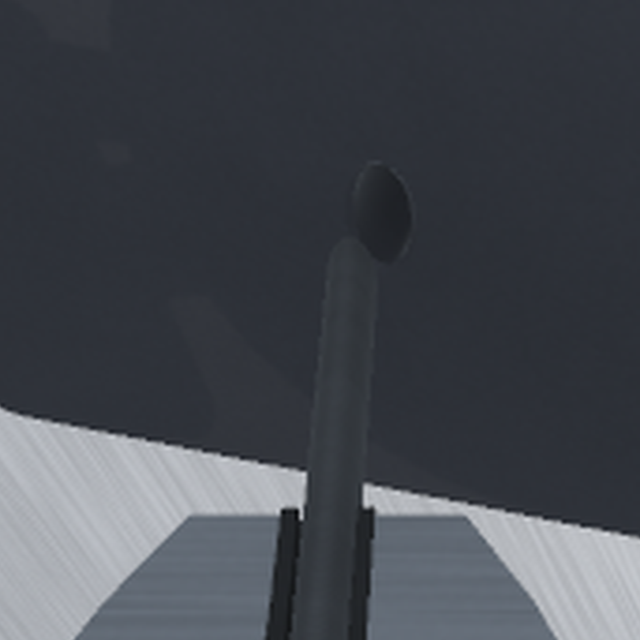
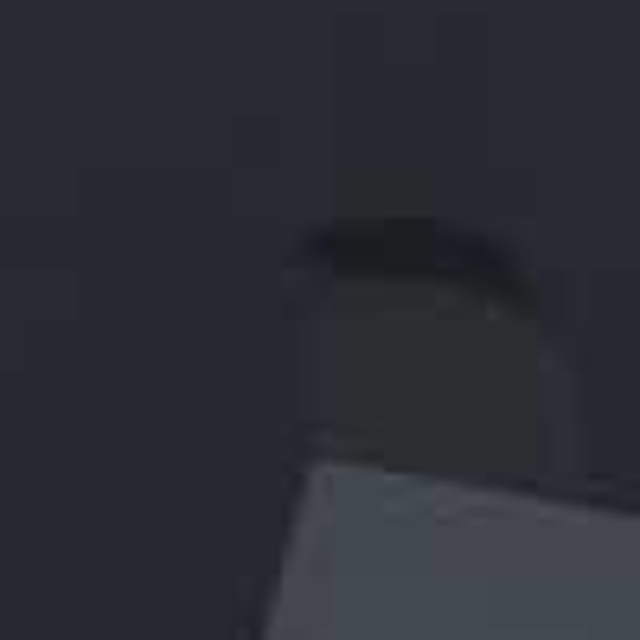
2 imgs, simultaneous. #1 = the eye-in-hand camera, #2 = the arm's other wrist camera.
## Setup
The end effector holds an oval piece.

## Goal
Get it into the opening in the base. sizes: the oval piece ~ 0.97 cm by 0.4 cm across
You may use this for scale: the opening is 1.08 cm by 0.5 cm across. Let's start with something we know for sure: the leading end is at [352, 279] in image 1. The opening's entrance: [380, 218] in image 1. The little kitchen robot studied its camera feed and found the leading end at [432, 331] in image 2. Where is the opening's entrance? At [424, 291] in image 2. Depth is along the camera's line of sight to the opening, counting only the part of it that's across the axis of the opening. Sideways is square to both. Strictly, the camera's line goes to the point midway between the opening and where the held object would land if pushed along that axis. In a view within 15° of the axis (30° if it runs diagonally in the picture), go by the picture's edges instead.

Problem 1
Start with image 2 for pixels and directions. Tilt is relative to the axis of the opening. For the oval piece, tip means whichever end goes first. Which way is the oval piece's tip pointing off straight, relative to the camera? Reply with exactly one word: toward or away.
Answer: toward
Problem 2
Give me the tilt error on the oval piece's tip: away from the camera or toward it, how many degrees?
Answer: Toward the camera, 10°
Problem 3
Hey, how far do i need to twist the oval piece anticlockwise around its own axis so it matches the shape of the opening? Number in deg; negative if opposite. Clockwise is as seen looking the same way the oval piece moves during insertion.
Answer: 0
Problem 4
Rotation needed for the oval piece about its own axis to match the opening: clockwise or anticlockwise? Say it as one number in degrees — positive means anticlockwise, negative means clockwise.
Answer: 0
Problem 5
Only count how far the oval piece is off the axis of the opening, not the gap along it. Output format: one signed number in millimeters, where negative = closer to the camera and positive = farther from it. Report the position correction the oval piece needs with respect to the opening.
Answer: 0.7
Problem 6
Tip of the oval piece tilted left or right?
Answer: Right
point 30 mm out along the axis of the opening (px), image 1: [255, 487]
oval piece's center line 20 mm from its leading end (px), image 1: [336, 473]
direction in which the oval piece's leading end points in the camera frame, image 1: [0.00, -0.66, 0.75]
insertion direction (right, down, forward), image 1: [0.25, -0.62, 0.74]
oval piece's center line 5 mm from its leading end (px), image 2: [441, 403]
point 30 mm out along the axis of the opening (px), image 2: [571, 567]
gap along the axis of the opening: 6.9 mm
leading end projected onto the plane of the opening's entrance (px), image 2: [407, 281]
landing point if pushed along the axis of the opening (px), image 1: [378, 225]
